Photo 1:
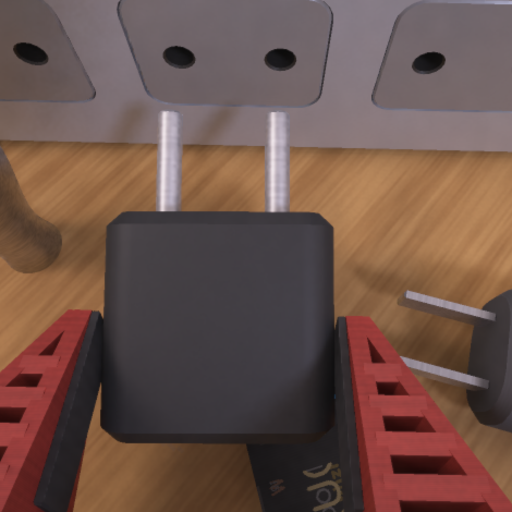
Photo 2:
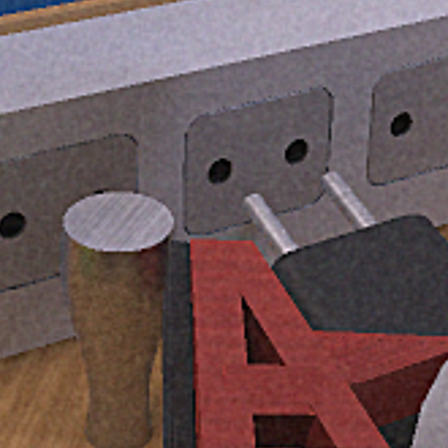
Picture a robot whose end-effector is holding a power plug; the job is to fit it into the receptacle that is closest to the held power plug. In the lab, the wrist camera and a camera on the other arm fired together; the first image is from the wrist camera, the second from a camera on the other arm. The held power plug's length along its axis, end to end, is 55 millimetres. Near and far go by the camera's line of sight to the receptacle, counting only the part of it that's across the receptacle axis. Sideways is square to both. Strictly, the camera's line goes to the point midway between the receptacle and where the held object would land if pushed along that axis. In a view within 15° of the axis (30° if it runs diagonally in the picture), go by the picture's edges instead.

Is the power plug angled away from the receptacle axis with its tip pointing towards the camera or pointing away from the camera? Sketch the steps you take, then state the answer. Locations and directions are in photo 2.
Tip at (289, 188)
30 mm back along its center line: (373, 300)
If it were straight, that would be at (379, 264)
The difference has a component of 24.5 px away from the camera
At about 3.58 px/mm, that's 24.5 / 3.58 = 6.8 mm
Its tail end leans asin(6.8 / 30) = 13° that way, so its tip points towards the camera
Answer: towards

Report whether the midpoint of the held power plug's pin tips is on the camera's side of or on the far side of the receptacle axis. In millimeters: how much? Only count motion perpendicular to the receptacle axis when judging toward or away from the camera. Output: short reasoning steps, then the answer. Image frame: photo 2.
Photo 2: tip at (289, 188), receptacle at (258, 161)
Photo 1: tip at (224, 112), receptacle at (229, 58)
Let g be the gap along the axis, d the offset away from photo 2's camera, and s the offset downward in photo 2
s ≈ 0.1 mm
In photo 2 it looks 8.2 mm out along the axis: 0.69 g + 0.73 d = 8.2
In photo 1 it looks -0.4 mm across the axis (right is positive): 0.78 d - 0.63 s = -0.4
Solving: g = 12.3 mm, d = -0.4 mm
Answer: camera's side, 0.4 mm

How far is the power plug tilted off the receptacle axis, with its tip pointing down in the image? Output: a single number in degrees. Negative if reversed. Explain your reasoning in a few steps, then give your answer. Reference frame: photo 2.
Tip at (289, 188)
30 mm back along its center line: (373, 300)
If it were straight, that would be at (379, 264)
The difference has a component of 31.6 px down in the image
At about 5.39 px/mm, that's 31.6 / 5.39 = 5.9 mm
Its tail end leans asin(5.9 / 30) = 11° that way, so its tip points up in the image
Answer: -11
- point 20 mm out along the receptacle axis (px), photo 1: (223, 150)
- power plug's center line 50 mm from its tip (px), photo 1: (220, 401)
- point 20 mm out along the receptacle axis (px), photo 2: (312, 206)
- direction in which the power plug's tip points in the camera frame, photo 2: [-0.43, -0.61, 0.67]
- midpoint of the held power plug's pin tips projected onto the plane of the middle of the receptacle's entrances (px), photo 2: (257, 161)
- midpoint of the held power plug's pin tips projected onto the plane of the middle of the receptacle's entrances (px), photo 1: (227, 58)
